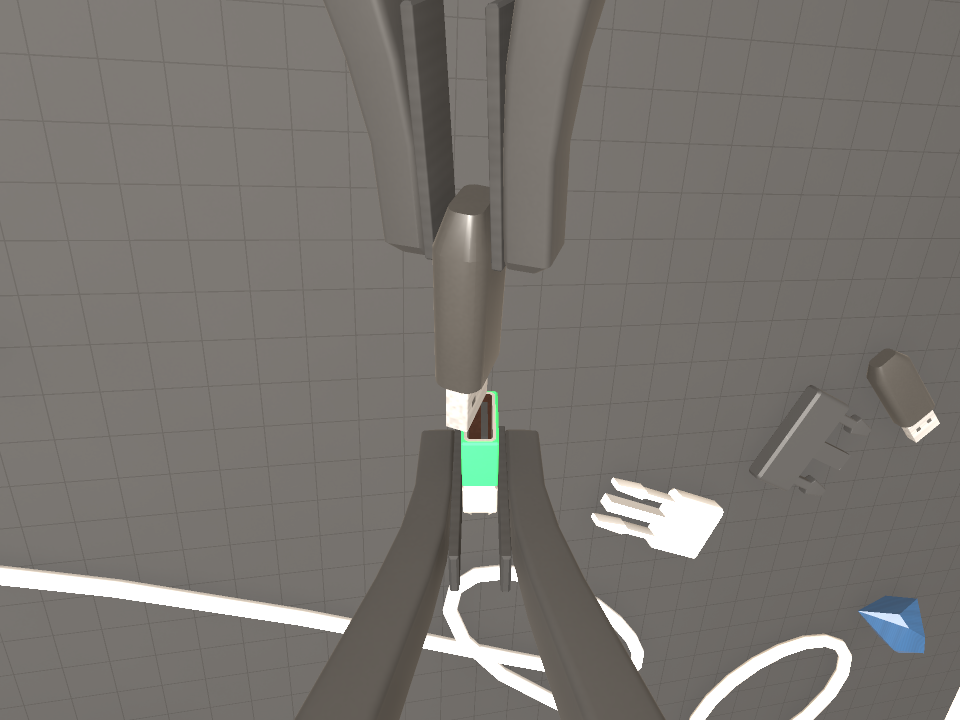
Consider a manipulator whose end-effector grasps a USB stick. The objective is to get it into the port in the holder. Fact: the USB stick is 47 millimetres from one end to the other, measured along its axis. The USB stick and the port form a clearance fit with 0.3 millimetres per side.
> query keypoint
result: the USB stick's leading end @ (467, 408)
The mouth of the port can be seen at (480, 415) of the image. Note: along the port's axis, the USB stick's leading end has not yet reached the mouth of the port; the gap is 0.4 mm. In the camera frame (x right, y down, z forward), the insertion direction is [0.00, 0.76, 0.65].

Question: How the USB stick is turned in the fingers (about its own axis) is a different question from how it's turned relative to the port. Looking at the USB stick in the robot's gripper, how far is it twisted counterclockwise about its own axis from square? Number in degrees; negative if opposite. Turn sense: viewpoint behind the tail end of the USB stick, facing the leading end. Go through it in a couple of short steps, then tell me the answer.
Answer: Across its leading end, its midline runs from (456, 405) to (477, 411)
Square in the fingers, that would run from (456, 405) to (477, 412)
So it's rolled about 2° counterclockwise
Final answer: 2
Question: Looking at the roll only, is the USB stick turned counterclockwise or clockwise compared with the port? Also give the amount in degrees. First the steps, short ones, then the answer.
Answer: Across its leading end, its midline runs from (456, 405) to (477, 411)
Matched to the port, that would run from (455, 408) to (478, 409)
So it's rolled about 20° clockwise
Final answer: clockwise, 20°
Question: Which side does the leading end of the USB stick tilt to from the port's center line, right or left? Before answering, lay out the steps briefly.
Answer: Leading end at (467, 408)
30 mm back along its center line: (470, 288)
If it were straight, that would be at (464, 284)
The difference has a component of 5.8 px right
At about 5.89 px/mm, that's 5.8 / 5.89 = 1.0 mm
Its tail end leans asin(1.0 / 30) = 2° that way, so its leading end points left
Final answer: left
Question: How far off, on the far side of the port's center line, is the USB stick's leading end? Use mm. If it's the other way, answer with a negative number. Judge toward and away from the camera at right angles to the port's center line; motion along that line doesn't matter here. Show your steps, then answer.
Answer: Leading end at (467, 408), port at (480, 415)
Gap along the axis ≈ 0.4 mm
Pushed straight in, it lands at (467, 410)
Its miss has a component of 5.8 px farther from the camera
Scale that way ≈ 3.56 px/mm
Offset = 5.8 / 3.56 = 1.6 mm
Final answer: 1.6
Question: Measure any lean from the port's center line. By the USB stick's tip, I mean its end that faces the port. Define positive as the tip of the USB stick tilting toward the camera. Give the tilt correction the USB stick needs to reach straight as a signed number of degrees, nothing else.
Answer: 2
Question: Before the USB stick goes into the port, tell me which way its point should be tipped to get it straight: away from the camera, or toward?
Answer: Toward
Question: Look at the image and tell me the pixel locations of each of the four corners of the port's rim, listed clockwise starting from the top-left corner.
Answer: (467, 394), (492, 394), (492, 439), (467, 439)
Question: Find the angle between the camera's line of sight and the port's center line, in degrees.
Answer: 44°
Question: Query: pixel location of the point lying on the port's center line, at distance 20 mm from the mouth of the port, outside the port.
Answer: (480, 338)
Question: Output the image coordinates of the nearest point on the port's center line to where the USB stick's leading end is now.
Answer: (480, 414)
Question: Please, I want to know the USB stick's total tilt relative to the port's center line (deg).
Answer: 3°
